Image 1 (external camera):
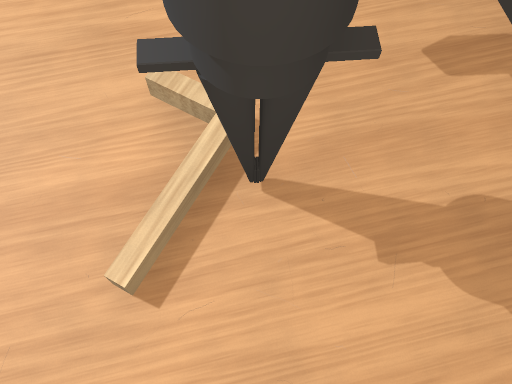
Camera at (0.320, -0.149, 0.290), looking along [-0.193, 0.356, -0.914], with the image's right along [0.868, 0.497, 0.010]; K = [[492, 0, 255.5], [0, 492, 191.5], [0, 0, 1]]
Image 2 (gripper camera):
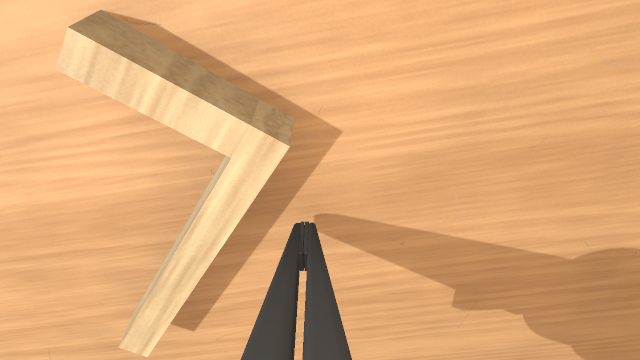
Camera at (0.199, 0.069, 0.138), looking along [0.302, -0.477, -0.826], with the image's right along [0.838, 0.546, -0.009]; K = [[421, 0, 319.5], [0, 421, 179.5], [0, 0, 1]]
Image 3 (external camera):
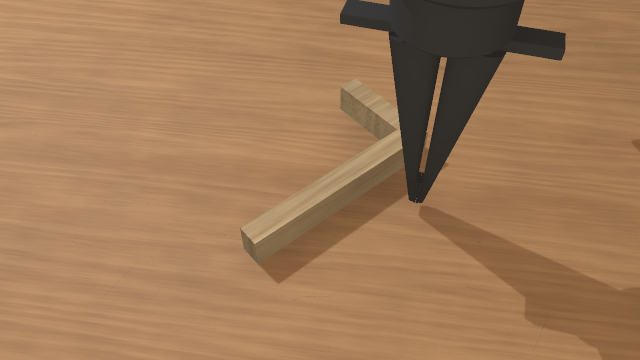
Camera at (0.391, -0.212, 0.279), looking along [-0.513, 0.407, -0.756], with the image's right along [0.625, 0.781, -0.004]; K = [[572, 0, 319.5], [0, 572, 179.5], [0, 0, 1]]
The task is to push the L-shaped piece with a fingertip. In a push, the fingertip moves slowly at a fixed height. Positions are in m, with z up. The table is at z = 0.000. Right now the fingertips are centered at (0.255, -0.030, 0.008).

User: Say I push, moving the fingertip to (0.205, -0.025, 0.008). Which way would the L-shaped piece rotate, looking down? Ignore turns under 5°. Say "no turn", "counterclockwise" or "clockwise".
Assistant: counterclockwise
